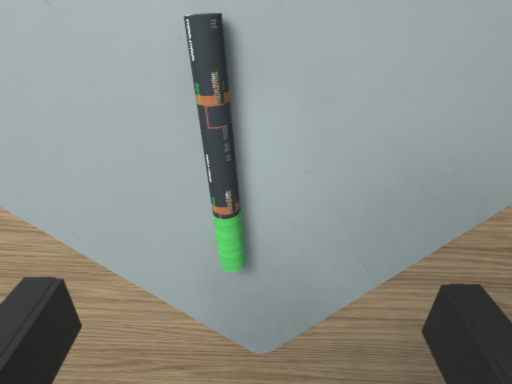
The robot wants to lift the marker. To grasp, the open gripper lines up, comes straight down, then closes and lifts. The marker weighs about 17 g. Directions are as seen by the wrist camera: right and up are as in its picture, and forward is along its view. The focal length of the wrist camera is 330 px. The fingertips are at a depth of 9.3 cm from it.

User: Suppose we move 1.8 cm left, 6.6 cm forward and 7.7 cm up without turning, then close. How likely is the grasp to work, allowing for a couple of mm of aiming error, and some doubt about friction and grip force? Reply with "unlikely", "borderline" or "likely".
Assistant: likely

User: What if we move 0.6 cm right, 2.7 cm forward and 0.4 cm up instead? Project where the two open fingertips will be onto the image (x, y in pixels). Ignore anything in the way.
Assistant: (132, 267) and (407, 271)

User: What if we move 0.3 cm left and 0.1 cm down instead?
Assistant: (64, 307) and (419, 312)

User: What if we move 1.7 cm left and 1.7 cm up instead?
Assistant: (14, 241) and (369, 247)

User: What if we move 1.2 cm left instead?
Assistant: (30, 302) and (386, 308)
